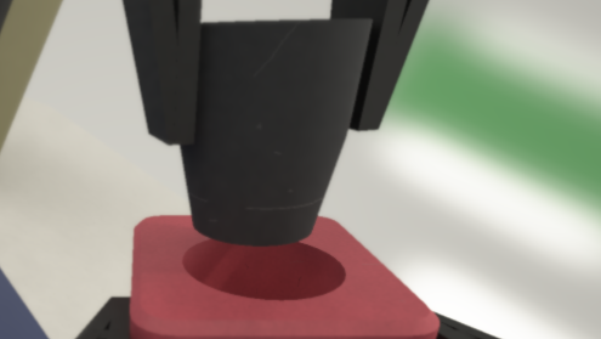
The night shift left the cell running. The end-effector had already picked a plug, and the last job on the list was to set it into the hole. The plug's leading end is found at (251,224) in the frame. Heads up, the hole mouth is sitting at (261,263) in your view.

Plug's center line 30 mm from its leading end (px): (265,60)
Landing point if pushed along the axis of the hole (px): (248,251)
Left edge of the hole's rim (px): (183,255)
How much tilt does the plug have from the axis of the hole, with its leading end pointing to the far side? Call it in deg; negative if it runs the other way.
1
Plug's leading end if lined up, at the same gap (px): (265,234)
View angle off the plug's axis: 71°
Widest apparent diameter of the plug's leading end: 120 px
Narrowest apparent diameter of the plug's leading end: 40 px
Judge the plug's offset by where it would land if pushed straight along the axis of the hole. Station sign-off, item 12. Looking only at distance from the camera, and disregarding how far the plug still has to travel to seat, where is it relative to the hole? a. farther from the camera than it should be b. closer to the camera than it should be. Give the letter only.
a
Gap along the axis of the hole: 6.0 mm
